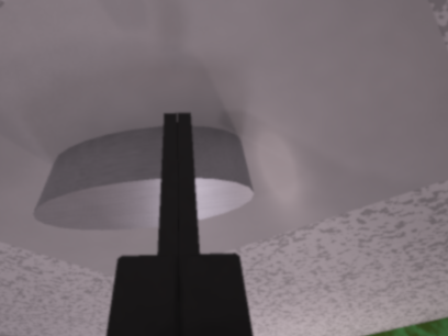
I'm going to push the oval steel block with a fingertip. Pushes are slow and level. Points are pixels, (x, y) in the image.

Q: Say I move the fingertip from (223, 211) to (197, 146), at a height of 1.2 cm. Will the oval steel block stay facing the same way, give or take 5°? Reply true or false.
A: false
